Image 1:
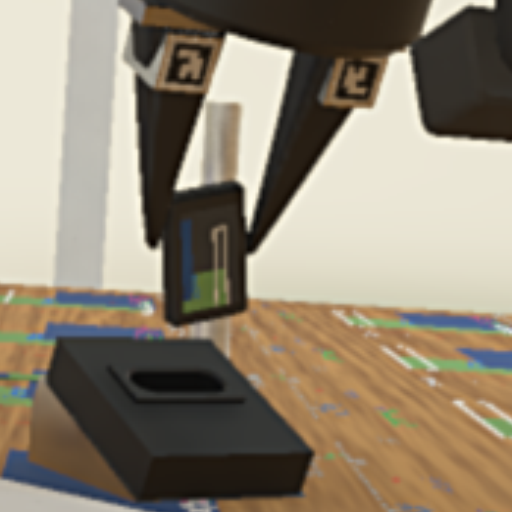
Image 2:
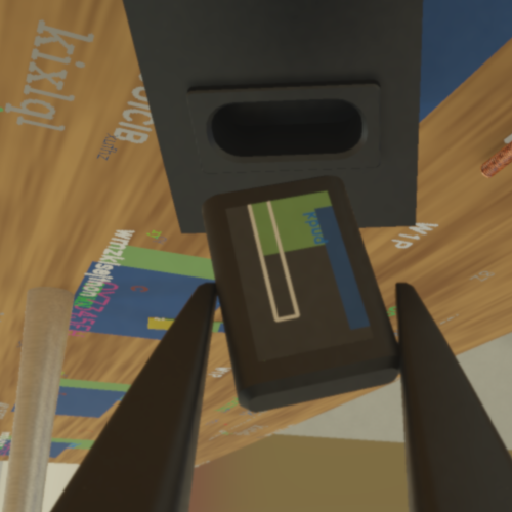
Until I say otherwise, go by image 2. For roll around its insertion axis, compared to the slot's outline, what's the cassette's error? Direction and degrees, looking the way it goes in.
Clockwise 3°

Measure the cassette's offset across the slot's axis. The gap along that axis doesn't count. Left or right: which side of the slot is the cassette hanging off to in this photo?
left

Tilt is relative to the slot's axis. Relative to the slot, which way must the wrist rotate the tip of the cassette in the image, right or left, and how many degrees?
Right, 15 degrees

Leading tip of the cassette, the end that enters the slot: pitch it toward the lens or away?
Away

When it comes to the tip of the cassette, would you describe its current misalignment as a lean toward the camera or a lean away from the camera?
Toward

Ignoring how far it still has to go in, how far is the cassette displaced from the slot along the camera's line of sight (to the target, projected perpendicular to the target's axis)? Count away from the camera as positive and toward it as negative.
-2.3 mm

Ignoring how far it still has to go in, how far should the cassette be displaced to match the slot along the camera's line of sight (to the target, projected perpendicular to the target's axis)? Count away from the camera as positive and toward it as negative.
+2.3 mm
